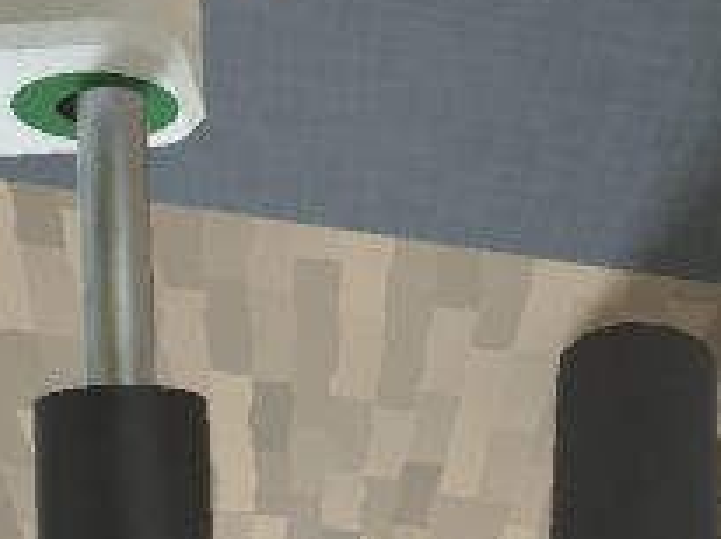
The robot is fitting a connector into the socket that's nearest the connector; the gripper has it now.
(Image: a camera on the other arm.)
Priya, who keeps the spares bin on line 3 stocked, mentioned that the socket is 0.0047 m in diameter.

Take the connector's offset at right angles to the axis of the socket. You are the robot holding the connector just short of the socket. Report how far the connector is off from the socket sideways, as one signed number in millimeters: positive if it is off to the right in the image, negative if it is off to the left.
+0.9 mm
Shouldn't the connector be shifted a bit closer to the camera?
No
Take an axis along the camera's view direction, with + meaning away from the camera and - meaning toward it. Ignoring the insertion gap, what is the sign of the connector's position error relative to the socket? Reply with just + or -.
-
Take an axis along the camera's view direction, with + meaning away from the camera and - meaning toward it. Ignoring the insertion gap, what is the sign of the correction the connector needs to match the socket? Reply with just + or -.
+
